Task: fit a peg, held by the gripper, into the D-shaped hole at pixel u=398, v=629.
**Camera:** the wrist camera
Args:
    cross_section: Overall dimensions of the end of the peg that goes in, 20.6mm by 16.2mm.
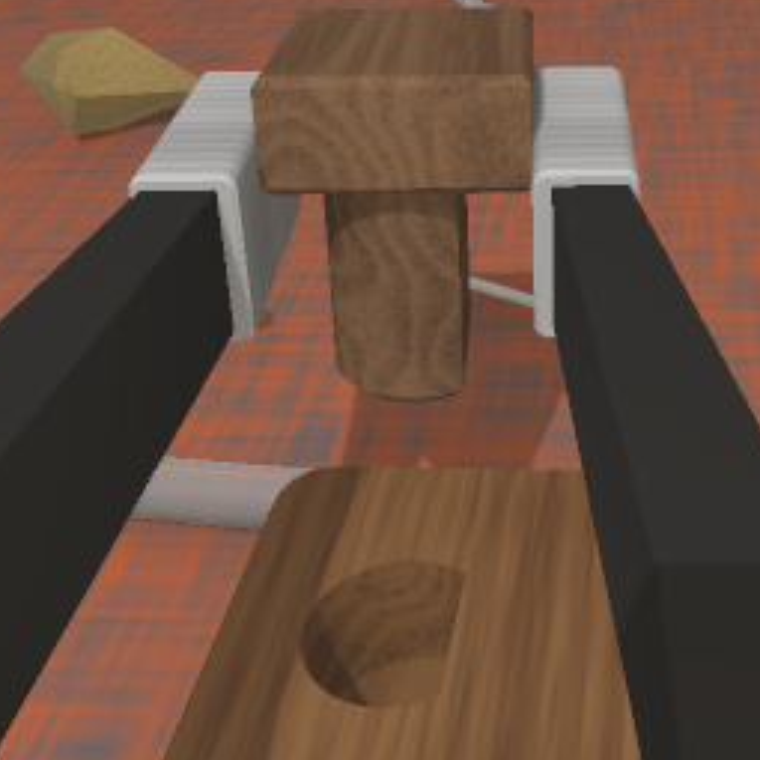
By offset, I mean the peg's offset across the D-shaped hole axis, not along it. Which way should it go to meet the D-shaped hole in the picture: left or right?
Left

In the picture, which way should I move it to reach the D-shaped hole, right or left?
left

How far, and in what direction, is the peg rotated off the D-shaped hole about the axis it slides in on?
5.9 degrees counterclockwise

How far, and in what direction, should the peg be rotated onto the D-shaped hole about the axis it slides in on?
5.9 degrees clockwise

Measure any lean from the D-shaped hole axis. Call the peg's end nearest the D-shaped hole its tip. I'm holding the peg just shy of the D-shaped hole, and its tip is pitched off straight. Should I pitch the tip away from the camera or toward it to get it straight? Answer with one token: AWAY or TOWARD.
AWAY

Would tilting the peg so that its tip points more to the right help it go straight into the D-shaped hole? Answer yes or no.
yes

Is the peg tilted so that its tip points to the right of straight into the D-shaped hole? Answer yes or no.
no

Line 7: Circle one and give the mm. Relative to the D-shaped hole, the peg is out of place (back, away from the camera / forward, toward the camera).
Back, away from the camera, 29.7 mm

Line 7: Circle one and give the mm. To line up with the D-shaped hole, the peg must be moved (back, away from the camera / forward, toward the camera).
Forward, toward the camera, 29.7 mm
